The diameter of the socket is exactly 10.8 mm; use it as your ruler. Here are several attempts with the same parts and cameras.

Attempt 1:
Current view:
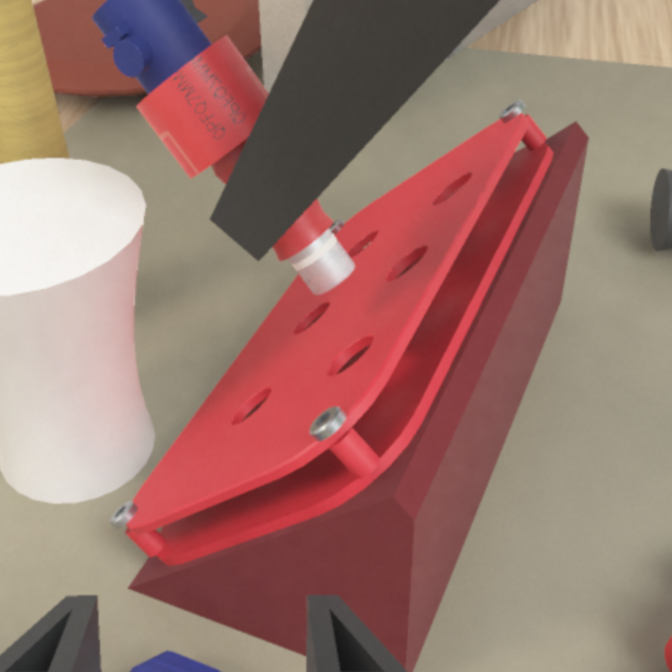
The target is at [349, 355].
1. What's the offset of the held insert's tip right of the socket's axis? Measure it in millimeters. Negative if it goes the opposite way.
7.1

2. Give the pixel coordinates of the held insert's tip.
[335, 280]

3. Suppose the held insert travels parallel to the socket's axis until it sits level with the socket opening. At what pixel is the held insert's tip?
[371, 321]

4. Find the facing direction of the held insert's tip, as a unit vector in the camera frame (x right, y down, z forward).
[0.60, 0.77, 0.22]

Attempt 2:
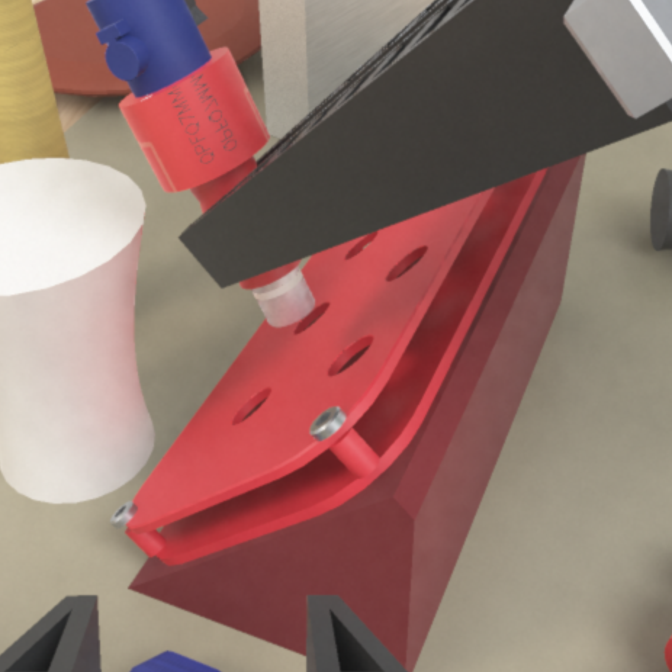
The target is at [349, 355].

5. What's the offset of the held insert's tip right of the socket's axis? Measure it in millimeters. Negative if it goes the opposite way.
-2.7

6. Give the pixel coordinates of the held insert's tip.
[292, 313]

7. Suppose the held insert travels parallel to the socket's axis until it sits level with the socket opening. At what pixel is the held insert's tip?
[336, 362]

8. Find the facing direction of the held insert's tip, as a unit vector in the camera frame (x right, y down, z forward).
[0.44, 0.81, 0.40]

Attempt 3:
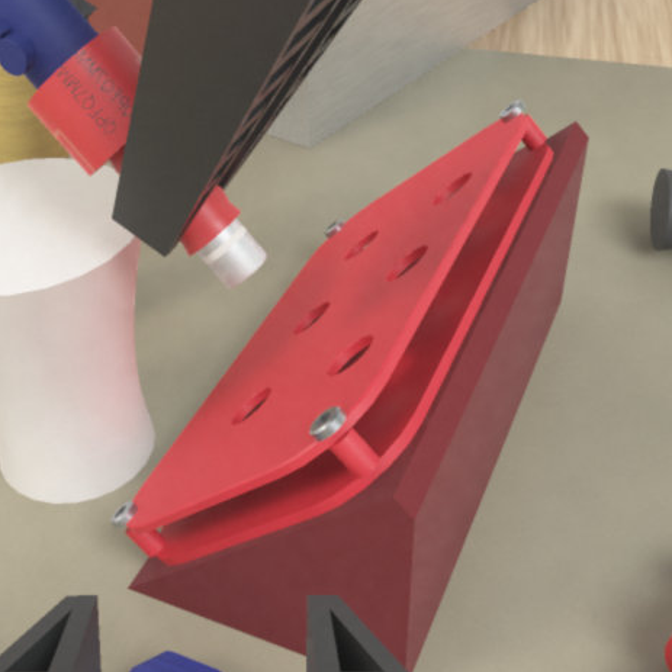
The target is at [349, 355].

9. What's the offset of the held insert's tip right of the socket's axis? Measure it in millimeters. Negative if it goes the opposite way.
-3.7

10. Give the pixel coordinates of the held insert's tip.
[248, 272]

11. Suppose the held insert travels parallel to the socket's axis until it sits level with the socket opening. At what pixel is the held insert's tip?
[331, 364]

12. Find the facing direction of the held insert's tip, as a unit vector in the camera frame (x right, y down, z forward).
[0.65, 0.73, 0.22]

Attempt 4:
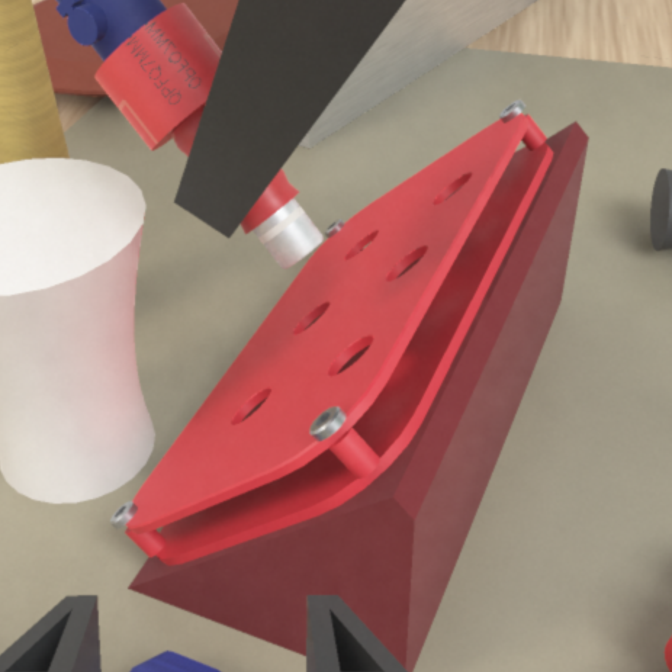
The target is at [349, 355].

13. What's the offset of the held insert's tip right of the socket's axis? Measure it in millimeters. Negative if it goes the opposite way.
5.9

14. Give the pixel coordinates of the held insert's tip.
[303, 254]

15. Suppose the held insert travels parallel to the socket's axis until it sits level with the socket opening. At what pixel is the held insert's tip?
[370, 330]

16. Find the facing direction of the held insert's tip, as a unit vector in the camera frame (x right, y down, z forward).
[0.62, 0.77, 0.15]

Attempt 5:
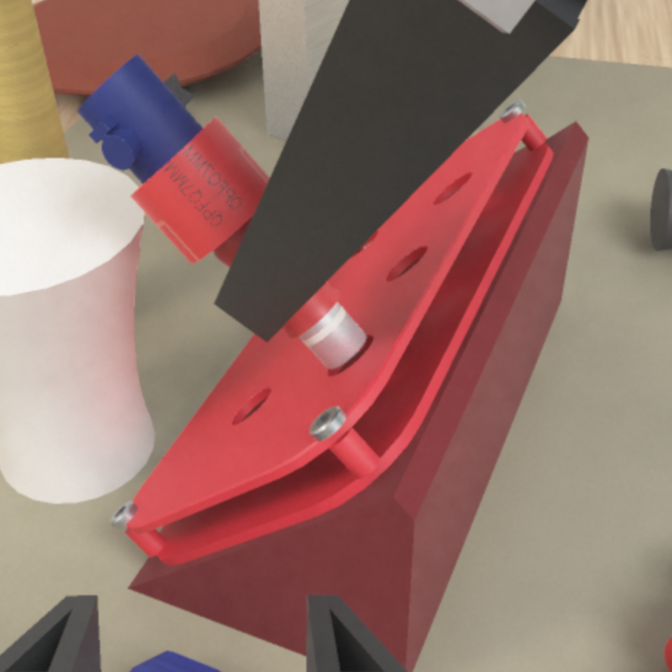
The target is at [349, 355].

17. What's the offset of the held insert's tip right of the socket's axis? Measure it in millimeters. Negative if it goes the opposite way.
0.0

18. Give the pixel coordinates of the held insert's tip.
[347, 352]

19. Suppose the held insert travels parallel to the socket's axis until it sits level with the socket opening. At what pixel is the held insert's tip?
[349, 355]

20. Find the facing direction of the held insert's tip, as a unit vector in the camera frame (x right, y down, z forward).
[0.66, 0.72, 0.22]

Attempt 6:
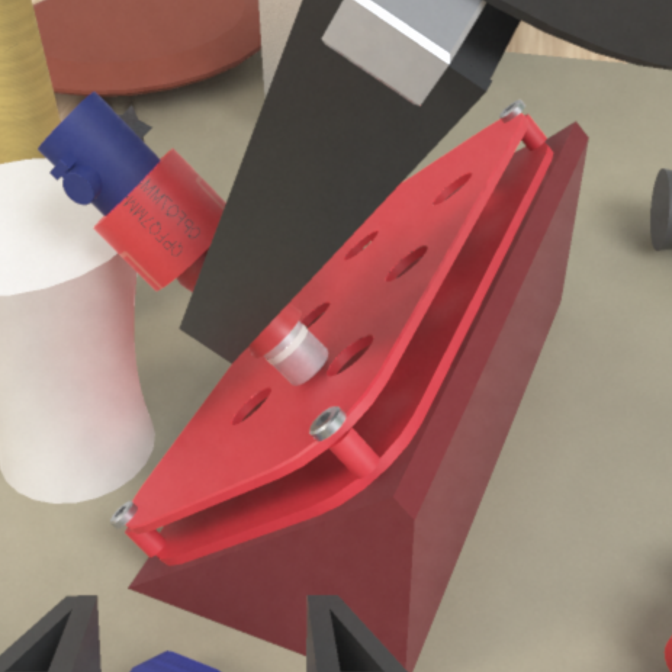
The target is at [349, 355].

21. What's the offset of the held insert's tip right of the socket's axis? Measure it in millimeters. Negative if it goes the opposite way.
-7.1

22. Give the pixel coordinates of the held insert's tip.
[310, 368]

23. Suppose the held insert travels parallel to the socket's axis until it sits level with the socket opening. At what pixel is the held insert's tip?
[315, 374]

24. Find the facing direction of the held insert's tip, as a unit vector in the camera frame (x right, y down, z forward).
[0.69, 0.68, 0.23]

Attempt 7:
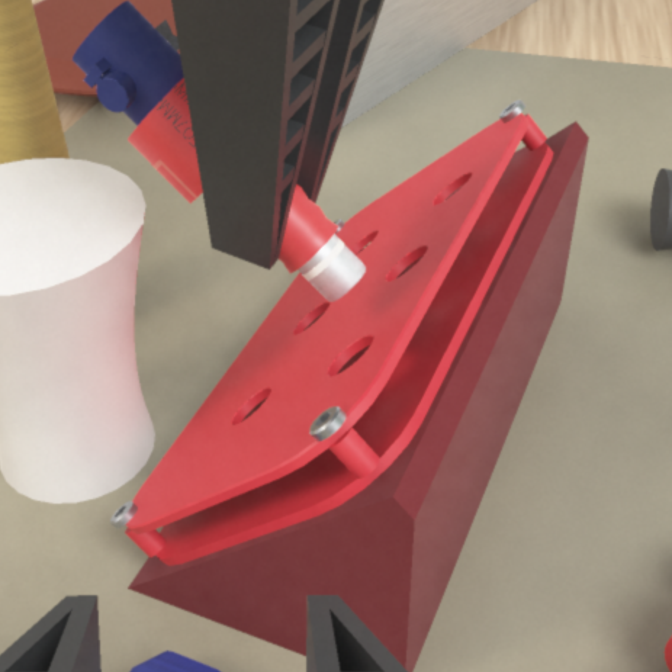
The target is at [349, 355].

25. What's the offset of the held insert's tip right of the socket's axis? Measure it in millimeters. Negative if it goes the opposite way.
8.3

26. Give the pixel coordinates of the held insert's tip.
[348, 284]

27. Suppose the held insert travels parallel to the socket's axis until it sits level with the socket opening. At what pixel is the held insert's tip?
[377, 319]

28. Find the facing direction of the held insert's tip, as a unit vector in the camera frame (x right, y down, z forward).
[0.70, 0.69, 0.18]

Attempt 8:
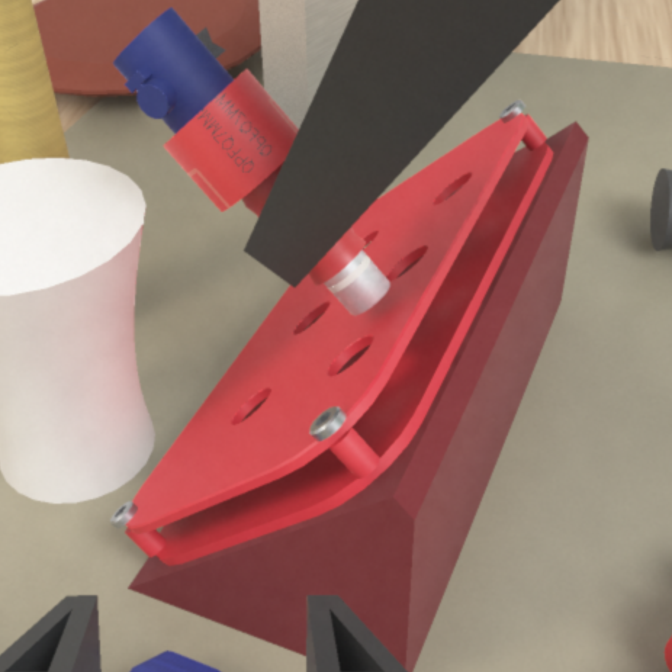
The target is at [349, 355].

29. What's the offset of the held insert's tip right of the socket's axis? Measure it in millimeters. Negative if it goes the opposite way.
9.9

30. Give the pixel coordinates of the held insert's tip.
[371, 299]

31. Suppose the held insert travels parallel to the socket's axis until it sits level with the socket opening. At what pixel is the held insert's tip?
[382, 311]

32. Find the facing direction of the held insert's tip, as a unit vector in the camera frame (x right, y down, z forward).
[0.66, 0.72, 0.22]
